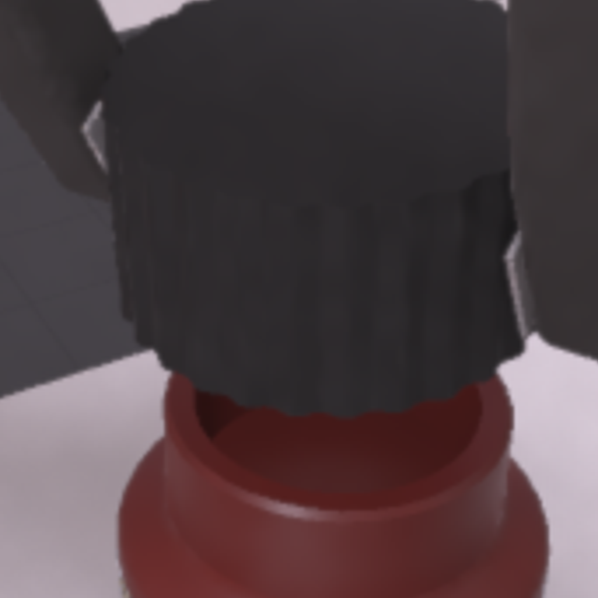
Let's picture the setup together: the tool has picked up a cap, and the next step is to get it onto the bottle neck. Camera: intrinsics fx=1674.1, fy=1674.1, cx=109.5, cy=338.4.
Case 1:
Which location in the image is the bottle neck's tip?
(336,397)
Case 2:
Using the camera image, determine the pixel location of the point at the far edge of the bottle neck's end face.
(340,300)
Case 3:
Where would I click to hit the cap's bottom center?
(331,277)
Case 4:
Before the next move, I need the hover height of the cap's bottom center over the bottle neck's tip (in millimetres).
15.4 mm
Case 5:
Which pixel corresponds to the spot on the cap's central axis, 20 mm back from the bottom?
(332,105)
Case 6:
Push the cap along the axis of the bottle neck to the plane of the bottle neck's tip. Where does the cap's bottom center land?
(326,396)
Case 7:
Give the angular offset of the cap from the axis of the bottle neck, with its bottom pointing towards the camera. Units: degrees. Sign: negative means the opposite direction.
-1
